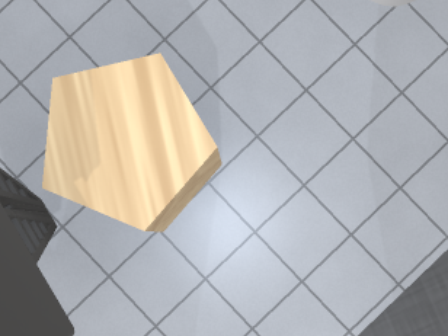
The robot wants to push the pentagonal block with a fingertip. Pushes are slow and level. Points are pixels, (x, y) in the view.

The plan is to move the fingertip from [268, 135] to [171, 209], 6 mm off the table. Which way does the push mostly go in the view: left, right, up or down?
left

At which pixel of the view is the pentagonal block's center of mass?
[136, 149]

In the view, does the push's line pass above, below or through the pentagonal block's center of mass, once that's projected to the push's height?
Below it

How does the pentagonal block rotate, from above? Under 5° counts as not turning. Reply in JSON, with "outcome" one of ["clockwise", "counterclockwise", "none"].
{"outcome": "clockwise"}
